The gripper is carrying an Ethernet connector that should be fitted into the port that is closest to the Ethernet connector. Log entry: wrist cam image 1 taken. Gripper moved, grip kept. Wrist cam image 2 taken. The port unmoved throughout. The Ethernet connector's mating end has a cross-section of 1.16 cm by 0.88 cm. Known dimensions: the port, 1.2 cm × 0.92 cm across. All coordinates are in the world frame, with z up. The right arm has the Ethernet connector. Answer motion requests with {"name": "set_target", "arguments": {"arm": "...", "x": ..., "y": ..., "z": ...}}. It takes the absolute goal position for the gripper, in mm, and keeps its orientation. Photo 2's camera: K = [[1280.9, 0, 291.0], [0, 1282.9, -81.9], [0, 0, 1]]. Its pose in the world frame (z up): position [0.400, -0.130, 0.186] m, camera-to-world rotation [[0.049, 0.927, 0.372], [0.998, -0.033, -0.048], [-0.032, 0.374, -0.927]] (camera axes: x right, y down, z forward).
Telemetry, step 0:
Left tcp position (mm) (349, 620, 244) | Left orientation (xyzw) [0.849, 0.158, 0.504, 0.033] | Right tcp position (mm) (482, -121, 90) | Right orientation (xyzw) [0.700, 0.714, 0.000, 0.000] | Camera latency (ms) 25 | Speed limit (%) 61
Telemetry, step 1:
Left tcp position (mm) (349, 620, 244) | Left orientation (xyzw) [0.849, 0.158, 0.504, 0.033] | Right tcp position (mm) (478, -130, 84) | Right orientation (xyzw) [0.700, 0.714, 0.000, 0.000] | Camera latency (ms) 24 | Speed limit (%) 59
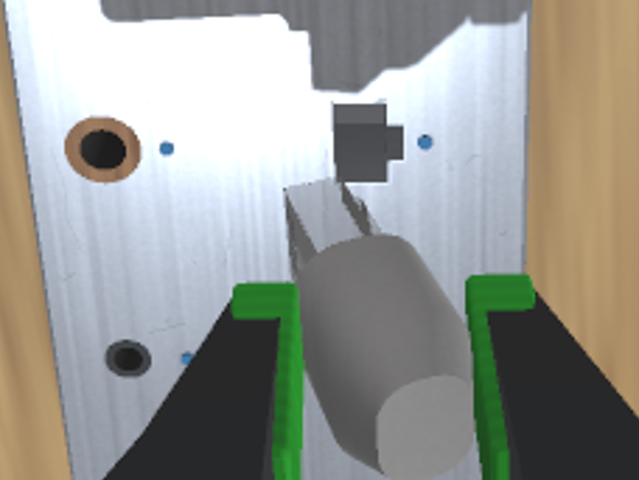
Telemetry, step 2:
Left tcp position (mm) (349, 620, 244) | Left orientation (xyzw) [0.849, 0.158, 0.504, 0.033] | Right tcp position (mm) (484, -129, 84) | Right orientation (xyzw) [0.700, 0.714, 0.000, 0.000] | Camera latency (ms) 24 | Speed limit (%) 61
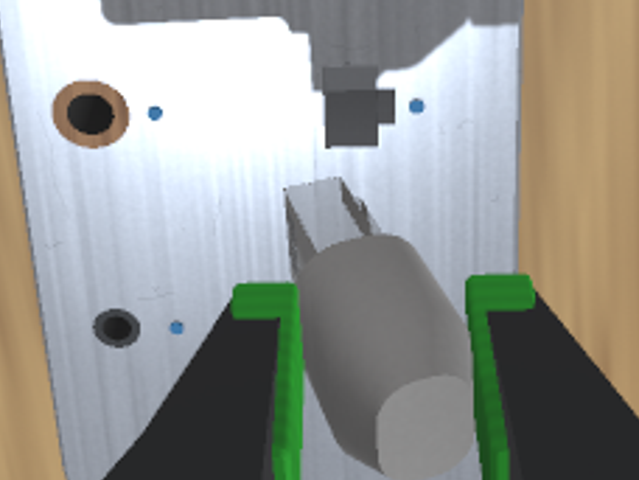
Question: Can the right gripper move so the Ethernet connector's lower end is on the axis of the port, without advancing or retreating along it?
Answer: {"name": "set_target", "arguments": {"arm": "right", "x": 483, "y": -125, "z": 84}}
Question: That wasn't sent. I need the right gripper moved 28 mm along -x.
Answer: {"name": "set_target", "arguments": {"arm": "right", "x": 456, "y": -129, "z": 84}}
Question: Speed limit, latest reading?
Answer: 61%
